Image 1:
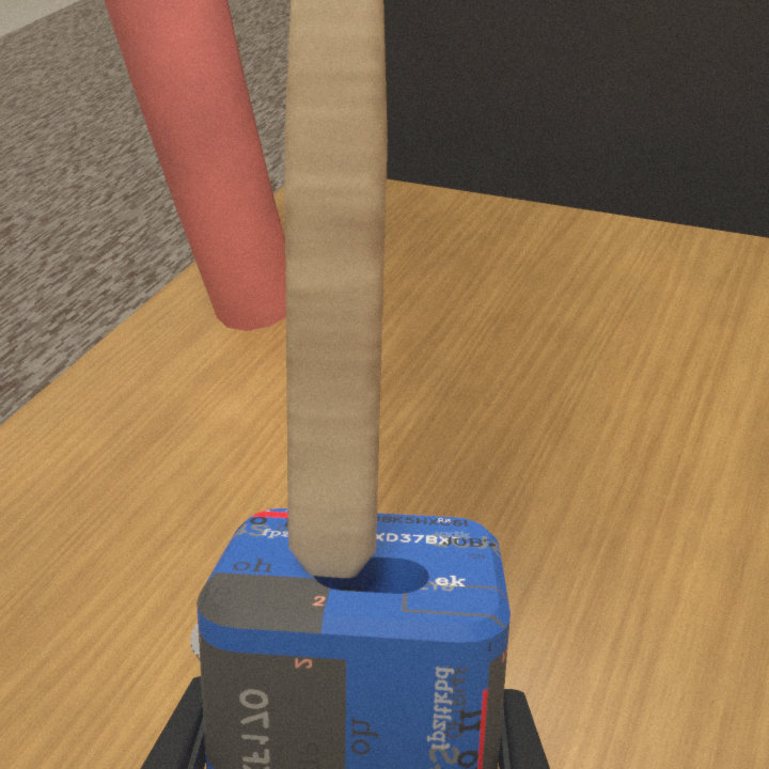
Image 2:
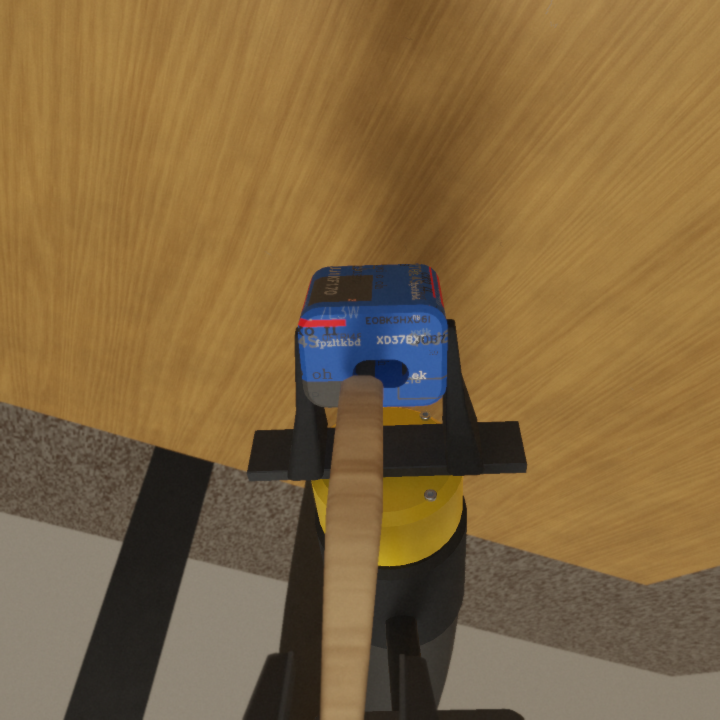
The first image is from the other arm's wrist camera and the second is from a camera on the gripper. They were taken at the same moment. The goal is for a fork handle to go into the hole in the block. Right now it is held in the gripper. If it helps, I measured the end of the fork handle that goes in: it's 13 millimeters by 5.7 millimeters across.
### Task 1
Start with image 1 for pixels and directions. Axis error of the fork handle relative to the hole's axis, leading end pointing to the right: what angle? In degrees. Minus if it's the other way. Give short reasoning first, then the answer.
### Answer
Leading end at (331, 570)
50 mm back along its center line: (335, 227)
If it were straight, that would be at (332, 227)
The difference has a component of 2.5 px to the right
At about 7.72 px/mm, that's 2.5 / 7.72 = 0.3 mm
Its tail end leans asin(0.3 / 50) = 0° that way
Final answer: 0
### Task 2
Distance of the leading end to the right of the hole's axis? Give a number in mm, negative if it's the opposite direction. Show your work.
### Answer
Leading end at (331, 570), hole at (371, 573)
Gap along the axis ≈ 1.0 mm
Pushed straight in, it lands at (331, 576)
Its miss has a component of 39.3 px to the left
Scale that way ≈ 6.67 px/mm
Offset = 39.3 / 6.67 = 5.9 mm
Final answer: -5.9
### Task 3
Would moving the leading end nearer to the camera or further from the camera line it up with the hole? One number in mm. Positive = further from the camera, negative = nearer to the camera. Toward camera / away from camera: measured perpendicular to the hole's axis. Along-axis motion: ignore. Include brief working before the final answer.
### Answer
Image 1: leading end at (331, 570), hole at (371, 573)
Image 2: leading end at (362, 380), hole at (380, 374)
Let g be the gap along the axis, d the offset away from image 1's camera, and s the offset to the right in image 1
s ≈ -5.9 mm
In image 1 it looks 0.3 mm out along the axis: 0.86 g + 0.51 d + 0.02 s = 0.3
In image 2 it looks 2.0 mm out along the axis: 0.49 g - 0.86 d - 0.14 s = 2.0
Solving: g = 1.0 mm, d = -0.8 mm
Final answer: 0.8
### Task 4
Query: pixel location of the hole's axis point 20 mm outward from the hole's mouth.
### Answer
(373, 449)
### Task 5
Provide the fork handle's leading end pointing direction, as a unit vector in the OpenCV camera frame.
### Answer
[-0.03, 0.96, 0.27]
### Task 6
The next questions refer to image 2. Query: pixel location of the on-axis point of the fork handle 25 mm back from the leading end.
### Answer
(359, 424)
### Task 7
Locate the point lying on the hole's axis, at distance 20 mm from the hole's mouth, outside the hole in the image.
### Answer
(379, 408)
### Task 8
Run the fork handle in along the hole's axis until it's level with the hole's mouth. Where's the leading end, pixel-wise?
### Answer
(362, 378)
